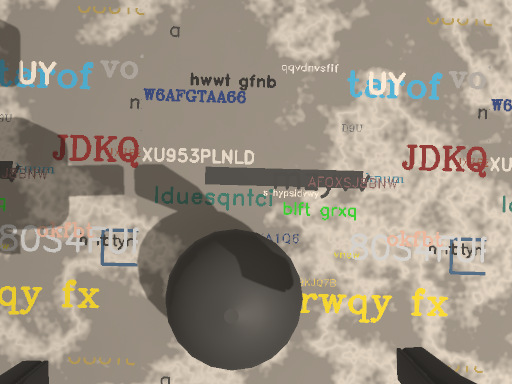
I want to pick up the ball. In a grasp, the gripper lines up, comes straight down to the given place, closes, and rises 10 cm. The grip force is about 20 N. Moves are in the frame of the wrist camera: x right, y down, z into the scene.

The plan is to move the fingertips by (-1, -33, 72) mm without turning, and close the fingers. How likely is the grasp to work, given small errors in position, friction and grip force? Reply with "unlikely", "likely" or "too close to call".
unlikely

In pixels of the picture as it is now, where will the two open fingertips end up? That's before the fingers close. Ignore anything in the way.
(119, 242) and (346, 235)

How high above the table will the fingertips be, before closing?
46 mm
